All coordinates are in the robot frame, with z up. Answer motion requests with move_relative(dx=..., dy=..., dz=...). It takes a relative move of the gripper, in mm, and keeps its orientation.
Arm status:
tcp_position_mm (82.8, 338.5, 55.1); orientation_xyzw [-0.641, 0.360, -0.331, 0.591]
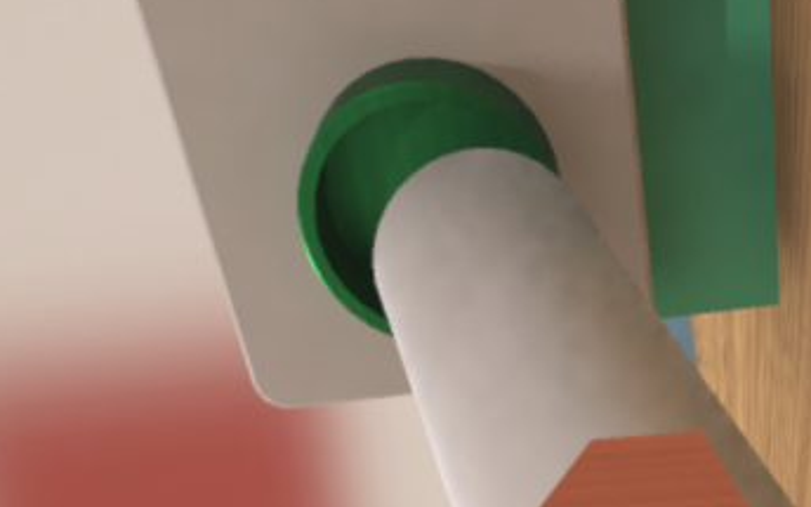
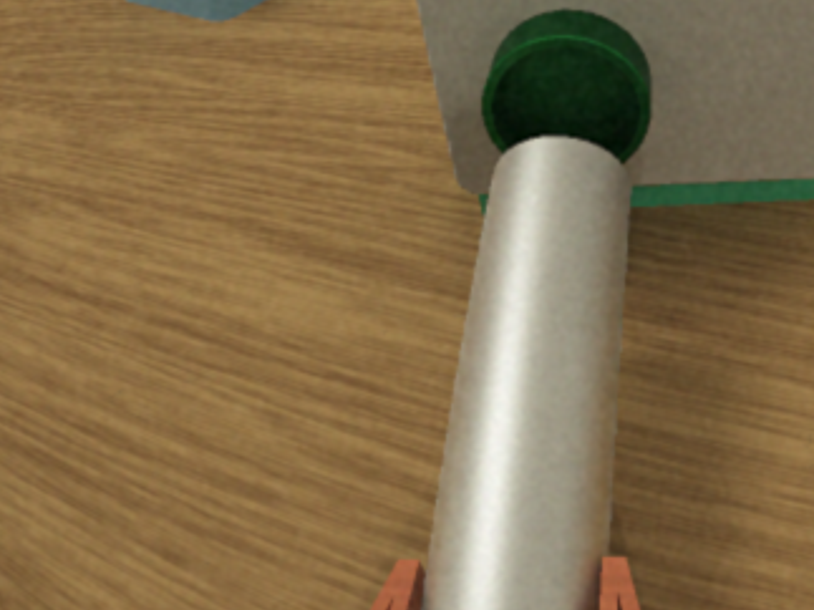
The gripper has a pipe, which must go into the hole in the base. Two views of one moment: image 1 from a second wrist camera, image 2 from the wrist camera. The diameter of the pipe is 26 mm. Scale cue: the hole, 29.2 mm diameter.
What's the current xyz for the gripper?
(82.8, 338.5, 55.1)
